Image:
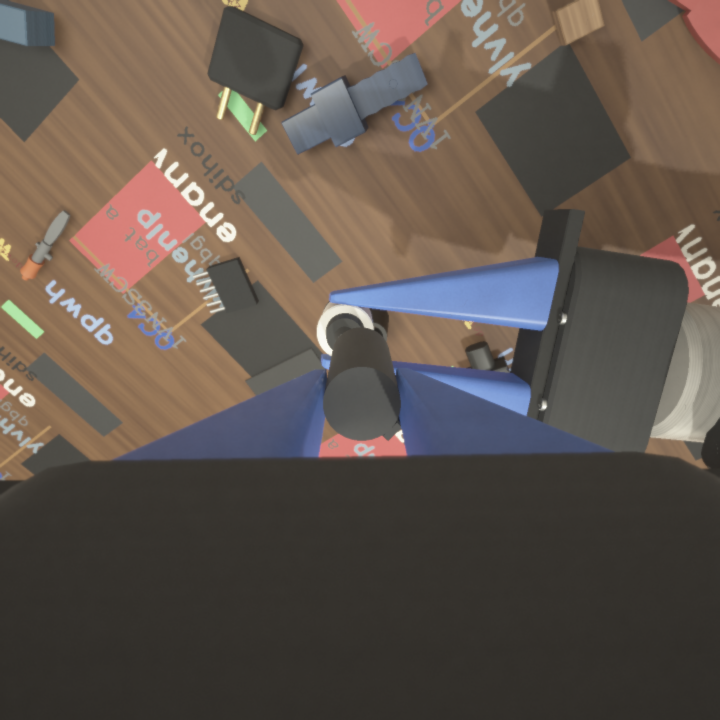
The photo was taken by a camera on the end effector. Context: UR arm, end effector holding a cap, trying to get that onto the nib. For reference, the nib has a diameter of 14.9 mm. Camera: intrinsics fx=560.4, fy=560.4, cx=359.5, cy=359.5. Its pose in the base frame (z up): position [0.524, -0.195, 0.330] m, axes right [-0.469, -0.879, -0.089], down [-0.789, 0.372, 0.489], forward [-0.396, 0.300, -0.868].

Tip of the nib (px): (344, 339)
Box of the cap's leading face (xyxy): [332, 327, 389, 382]
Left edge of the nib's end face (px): (337, 339)
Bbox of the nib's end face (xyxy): [337, 333, 350, 346]
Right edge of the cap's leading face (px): (389, 355)
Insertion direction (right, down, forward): [0.00, -0.22, 0.98]
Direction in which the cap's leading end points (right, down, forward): [0.00, -0.25, 0.97]
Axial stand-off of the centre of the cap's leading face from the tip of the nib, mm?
Hard to tell when looking along the axis: roughly 12 to 33 mm. A side view would help.
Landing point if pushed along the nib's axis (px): (360, 343)
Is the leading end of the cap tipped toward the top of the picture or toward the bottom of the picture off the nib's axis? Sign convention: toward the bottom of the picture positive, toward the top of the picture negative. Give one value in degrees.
-2
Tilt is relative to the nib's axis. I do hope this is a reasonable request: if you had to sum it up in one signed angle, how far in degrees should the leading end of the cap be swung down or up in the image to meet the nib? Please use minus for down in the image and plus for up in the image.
-2°
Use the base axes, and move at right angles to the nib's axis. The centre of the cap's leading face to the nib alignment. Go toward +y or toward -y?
+y
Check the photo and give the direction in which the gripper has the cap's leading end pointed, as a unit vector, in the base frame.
[-0.18, 0.20, -0.96]
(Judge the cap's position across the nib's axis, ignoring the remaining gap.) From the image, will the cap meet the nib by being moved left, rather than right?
Yes
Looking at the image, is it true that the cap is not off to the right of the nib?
No
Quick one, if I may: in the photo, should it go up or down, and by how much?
Up, 1.2 mm
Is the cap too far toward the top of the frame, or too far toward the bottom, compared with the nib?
Too far toward the bottom
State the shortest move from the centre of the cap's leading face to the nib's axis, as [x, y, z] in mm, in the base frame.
[3.7, 4.5, 0.2]
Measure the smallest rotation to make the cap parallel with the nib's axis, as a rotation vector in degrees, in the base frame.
[1, 2, 0]
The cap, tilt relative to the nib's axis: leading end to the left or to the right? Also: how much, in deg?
0°
